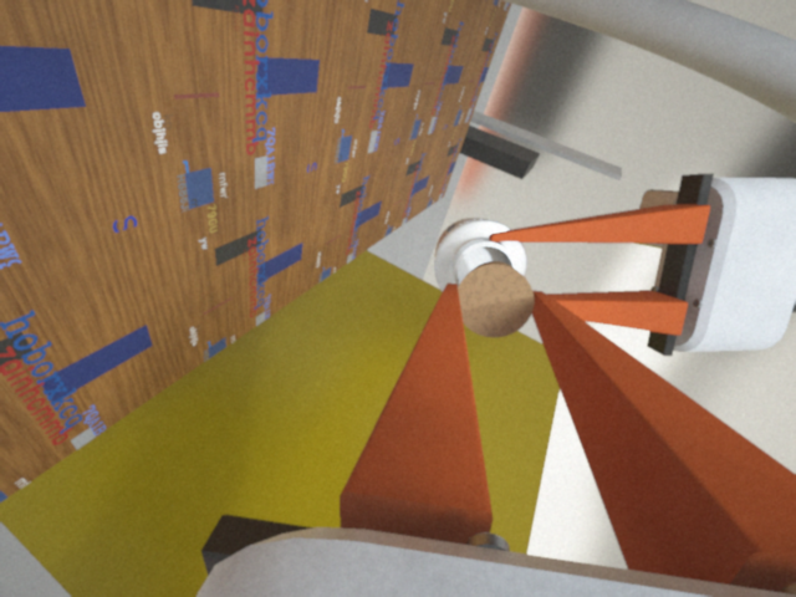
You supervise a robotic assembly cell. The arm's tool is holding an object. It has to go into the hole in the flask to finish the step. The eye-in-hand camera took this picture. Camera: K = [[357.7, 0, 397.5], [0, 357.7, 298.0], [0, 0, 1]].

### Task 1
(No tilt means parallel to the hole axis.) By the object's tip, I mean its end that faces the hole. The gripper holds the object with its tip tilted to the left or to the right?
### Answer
The tip is tilted to the right.
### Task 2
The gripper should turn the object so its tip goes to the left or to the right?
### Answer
So the tip goes to the left.
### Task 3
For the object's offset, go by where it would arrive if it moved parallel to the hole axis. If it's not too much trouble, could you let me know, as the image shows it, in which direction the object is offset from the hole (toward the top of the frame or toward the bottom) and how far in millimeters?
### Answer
Toward the bottom of the frame, 2 mm
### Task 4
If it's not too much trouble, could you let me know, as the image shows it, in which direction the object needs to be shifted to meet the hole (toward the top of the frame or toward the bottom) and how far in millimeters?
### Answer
Toward the top of the frame, 2 mm
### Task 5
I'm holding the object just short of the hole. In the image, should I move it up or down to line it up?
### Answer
up
